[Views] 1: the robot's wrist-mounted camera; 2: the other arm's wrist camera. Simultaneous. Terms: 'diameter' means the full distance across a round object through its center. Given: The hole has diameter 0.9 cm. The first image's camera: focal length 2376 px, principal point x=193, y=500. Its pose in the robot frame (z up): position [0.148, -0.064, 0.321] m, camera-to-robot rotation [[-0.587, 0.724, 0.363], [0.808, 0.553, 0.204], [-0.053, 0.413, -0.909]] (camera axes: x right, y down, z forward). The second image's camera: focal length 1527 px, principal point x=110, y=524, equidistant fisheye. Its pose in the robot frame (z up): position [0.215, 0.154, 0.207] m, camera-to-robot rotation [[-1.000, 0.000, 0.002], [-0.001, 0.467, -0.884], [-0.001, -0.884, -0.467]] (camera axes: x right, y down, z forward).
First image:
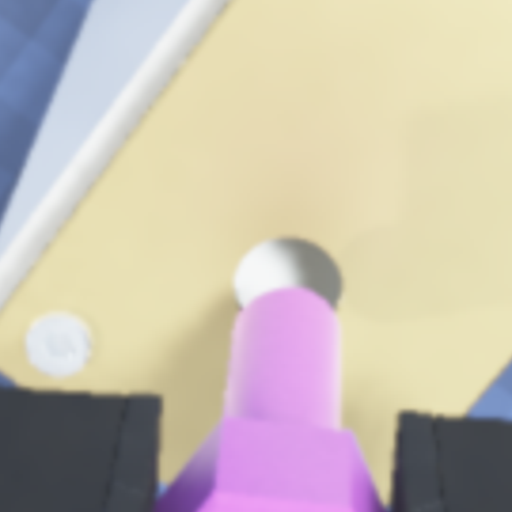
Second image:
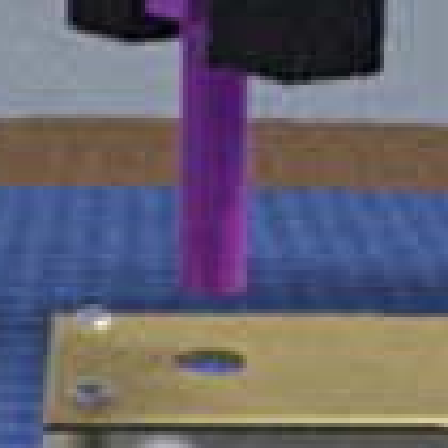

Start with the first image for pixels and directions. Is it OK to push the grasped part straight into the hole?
Yes. It's lined up and straight, so slide it straight in.
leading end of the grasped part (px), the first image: x=286, y=337
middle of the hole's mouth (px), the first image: x=289, y=289
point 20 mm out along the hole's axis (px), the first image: x=284, y=377
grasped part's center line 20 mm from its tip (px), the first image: x=280, y=435
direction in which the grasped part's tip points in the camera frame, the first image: [0.06, -0.41, 0.91]
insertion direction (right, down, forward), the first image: [0.05, -0.41, 0.91]
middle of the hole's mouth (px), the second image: x=211, y=360
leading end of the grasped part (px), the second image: x=212, y=283
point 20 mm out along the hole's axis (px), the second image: x=215, y=211
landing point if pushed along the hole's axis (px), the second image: x=210, y=361
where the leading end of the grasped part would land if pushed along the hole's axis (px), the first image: x=289, y=292
